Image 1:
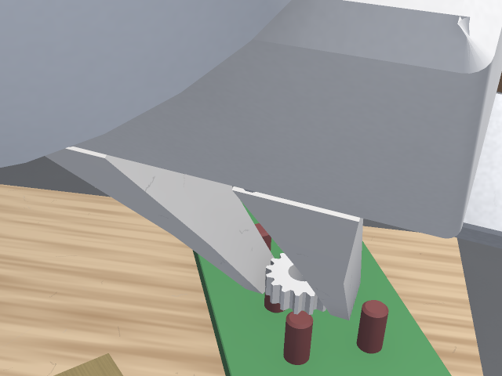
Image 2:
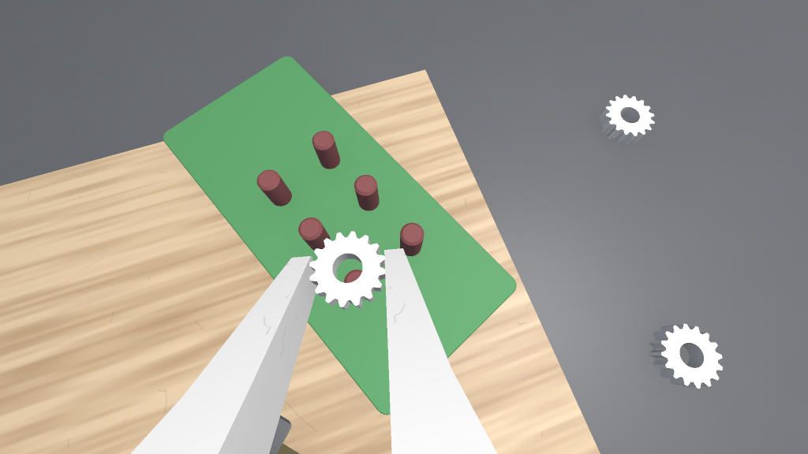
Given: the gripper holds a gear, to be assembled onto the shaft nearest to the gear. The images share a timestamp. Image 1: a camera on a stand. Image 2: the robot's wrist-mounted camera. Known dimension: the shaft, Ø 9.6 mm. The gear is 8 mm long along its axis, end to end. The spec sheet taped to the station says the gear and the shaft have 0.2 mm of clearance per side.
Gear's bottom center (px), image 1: (301, 290)
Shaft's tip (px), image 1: (299, 317)
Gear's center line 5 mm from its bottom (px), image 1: (302, 278)
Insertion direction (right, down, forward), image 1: [-0.03, 0.86, 0.50]
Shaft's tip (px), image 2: (356, 281)
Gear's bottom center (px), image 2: (350, 272)
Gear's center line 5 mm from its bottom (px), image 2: (348, 269)
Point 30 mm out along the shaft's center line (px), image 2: (344, 263)
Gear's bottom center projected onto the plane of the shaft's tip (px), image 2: (354, 278)
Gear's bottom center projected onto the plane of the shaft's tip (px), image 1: (299, 314)
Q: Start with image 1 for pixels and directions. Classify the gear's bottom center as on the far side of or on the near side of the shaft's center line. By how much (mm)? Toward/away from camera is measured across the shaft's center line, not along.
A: Far side, 1 mm
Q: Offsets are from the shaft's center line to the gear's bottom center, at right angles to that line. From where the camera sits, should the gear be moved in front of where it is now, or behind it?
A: in front
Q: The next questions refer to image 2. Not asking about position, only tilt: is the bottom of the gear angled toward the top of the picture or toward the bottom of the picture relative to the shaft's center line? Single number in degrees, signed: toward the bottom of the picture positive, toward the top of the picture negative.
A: 0.0
